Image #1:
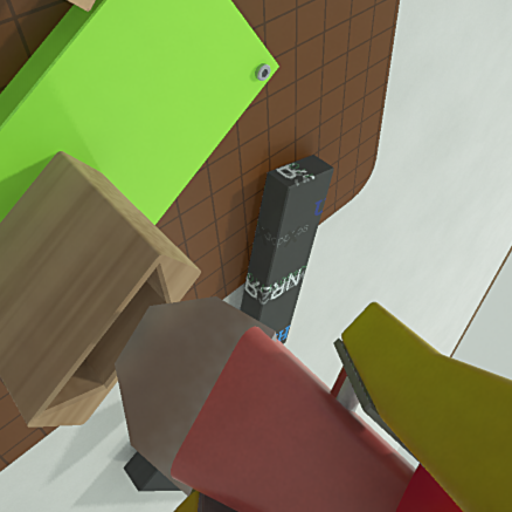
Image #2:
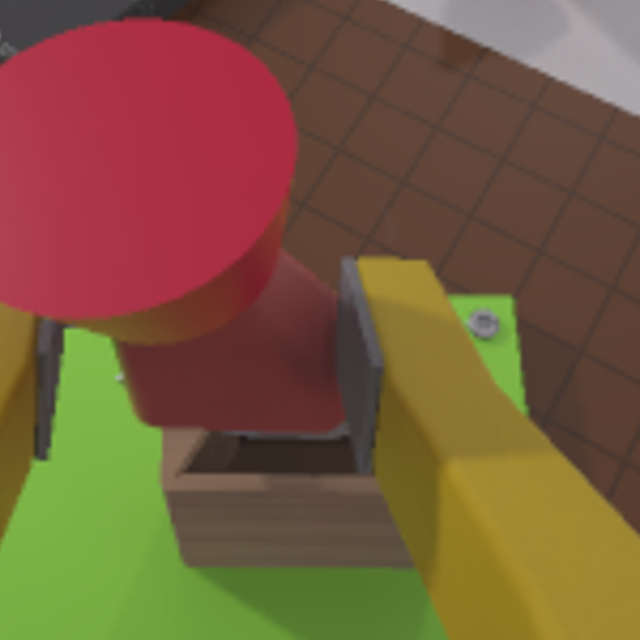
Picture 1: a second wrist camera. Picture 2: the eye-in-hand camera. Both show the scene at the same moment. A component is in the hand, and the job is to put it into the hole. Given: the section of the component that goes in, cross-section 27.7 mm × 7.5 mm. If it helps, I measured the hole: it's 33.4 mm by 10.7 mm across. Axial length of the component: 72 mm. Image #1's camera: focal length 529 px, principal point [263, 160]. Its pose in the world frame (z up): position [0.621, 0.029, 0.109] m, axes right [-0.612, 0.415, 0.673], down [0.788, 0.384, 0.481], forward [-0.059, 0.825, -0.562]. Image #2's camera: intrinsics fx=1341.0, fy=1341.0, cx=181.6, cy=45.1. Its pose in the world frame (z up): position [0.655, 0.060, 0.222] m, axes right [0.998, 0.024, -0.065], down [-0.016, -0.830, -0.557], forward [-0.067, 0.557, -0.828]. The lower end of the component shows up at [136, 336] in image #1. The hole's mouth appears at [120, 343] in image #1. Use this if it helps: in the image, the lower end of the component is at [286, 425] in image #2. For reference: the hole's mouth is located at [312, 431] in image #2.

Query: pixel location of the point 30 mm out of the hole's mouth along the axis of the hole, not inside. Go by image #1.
[216, 468]
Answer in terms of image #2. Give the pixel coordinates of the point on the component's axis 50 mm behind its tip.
[176, 264]
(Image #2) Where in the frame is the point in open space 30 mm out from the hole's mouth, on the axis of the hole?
[317, 345]
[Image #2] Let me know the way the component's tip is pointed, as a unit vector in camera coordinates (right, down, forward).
[0.28, 0.54, 0.79]
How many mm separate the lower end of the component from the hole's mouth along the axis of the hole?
1.9 mm
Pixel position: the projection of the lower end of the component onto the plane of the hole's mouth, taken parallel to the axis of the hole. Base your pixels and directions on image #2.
[286, 430]
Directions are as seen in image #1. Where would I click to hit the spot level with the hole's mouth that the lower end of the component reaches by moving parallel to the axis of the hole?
[131, 329]
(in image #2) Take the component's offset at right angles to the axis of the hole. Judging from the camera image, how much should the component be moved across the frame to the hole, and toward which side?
3.4 mm toward the right
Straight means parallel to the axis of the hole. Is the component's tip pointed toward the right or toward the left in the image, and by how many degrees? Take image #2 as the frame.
Toward the right, 13°
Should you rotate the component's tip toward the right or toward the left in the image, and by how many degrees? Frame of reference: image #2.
Toward the left, 13°
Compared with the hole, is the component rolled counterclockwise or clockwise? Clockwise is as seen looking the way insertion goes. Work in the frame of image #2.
clockwise
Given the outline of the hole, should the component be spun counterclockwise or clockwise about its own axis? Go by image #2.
counterclockwise
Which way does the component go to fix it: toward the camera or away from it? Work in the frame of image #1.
Away from the camera, 1.2 mm.
